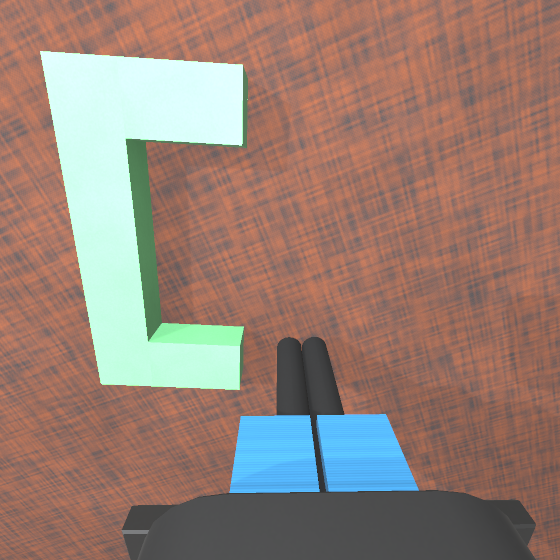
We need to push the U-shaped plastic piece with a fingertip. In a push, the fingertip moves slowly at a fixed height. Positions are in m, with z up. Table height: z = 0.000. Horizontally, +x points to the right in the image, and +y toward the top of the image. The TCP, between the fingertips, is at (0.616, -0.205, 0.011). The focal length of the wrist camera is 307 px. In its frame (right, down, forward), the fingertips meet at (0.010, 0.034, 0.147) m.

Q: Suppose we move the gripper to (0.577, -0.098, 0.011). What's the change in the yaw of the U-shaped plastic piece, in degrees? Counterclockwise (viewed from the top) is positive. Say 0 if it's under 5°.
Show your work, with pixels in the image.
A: The push goes from (301, 350) to (200, 92).
In the image, it goes mostly up.
The center of mass is at (147, 246).
The push's line passes right of the center of mass.
Pushing up, right of the center of mass, turns it counterclockwise.
Answer: 14

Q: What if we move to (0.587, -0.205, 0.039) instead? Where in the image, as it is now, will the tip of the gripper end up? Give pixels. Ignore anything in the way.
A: (234, 391)

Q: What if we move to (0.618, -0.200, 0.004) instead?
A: (306, 333)

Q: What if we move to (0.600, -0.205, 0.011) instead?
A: (268, 350)

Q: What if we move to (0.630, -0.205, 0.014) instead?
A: (331, 352)
